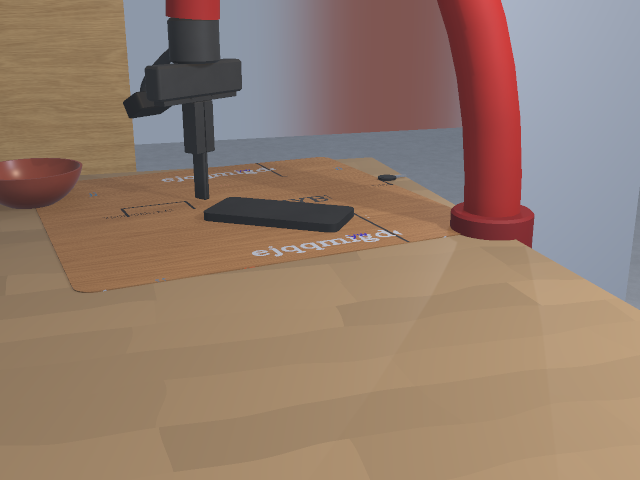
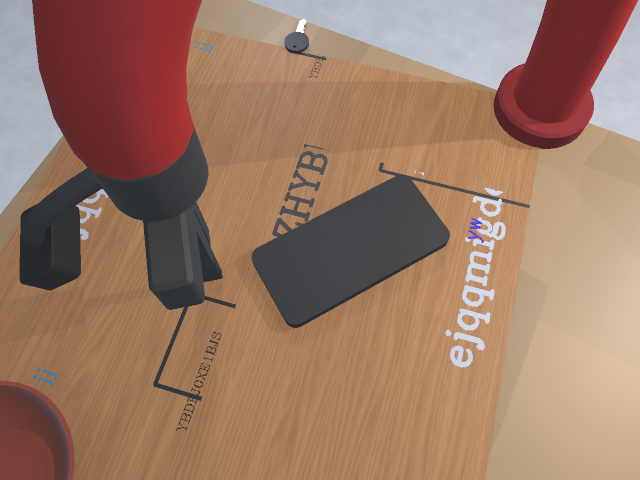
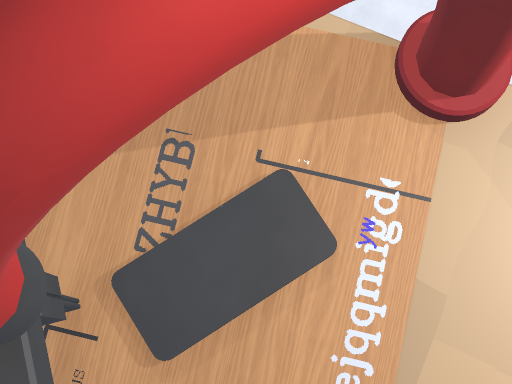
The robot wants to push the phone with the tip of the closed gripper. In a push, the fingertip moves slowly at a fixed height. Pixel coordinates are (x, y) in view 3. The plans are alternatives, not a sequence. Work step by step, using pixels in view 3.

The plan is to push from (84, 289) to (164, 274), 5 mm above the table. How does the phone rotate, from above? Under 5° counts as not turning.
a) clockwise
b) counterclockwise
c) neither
Center of mass: (224, 263)
The line of the push goes through the center of mass.
That leaves almost no lever to turn it.
Answer: c

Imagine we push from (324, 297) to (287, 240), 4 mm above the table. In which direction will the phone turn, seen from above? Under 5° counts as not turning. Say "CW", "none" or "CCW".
Center of mass: (224, 263)
Looking along the push, its line passes 49 mm right of the center of mass.
Pushing on the right turns it counterclockwise.
Answer: CCW

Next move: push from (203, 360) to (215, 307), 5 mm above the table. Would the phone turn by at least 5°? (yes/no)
Center of mass: (224, 263)
The line of the push goes through the center of mass.
The fingertip meets that side 45° from head-on, so it slides along it, and the force ends up left of the center of mass.
That turns it clockwise.
Answer: yes

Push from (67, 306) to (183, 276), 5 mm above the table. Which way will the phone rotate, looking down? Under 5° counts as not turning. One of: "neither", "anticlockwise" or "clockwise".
Center of mass: (224, 263)
Looking along the push, its line passes 2 mm right of the center of mass.
That leaves almost no lever to turn it.
Answer: neither

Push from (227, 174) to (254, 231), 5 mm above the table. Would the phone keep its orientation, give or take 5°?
Center of mass: (224, 263)
Looking along the push, its line passes 31 mm left of the center of mass.
Pushing on the left turns it clockwise.
Answer: No.

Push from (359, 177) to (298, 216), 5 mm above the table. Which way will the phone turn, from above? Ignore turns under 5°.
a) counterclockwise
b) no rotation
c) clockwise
Center of mass: (224, 263)
The line of the push goes through the center of mass.
That leaves almost no lever to turn it.
Answer: b
